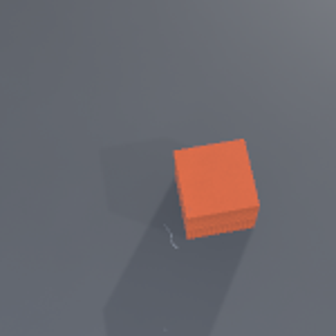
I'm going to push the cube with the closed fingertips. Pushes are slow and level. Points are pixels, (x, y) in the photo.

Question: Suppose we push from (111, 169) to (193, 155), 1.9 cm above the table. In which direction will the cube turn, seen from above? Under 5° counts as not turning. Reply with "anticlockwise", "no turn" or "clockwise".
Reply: clockwise
